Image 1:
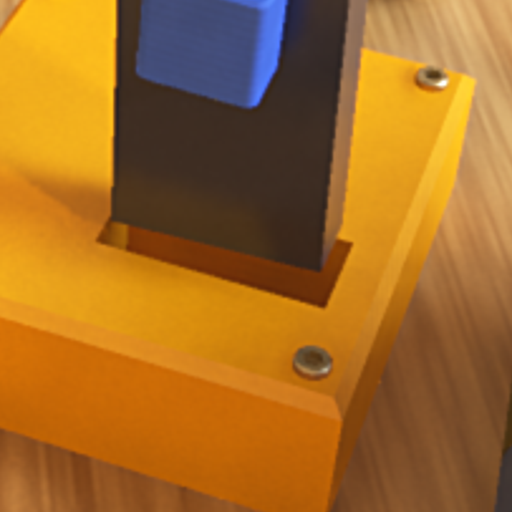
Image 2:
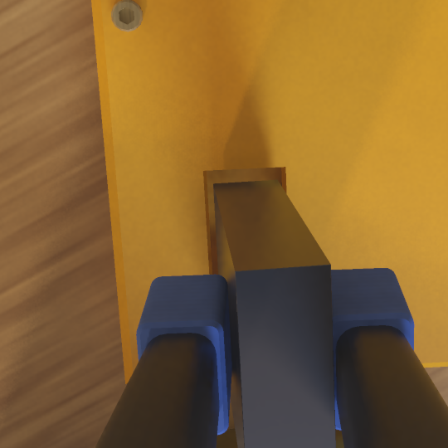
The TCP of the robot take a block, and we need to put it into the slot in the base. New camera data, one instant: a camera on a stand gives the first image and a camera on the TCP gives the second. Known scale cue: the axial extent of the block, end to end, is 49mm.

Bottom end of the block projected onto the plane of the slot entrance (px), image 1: [224, 242]
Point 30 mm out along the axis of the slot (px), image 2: [253, 332]
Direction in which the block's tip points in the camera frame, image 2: [-0.11, -0.22, 0.97]
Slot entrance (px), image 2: [248, 259]
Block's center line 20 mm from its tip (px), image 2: [261, 305]
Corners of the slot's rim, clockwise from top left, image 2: [203, 170], [285, 166], [291, 343], [213, 347]
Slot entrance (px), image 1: [224, 242]
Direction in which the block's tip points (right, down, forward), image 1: [-0.02, 0.82, 0.58]
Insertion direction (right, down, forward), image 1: [-0.05, 0.77, 0.64]
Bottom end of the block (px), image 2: [249, 265]
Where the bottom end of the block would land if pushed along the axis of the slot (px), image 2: [249, 259]
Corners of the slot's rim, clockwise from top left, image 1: [130, 179], [353, 242], [325, 309], [94, 242]
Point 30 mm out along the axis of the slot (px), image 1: [245, 54]

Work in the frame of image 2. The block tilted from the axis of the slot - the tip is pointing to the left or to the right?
Left

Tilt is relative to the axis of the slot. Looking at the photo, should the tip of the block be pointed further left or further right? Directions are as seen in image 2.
It should be pointed further right.
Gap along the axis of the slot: 3.1 mm

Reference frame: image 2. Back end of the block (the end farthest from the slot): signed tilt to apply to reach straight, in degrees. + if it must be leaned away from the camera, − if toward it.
2.7°

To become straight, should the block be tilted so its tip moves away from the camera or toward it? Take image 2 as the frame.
It should be tilted so its tip moves toward the camera.
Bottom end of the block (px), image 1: [226, 223]
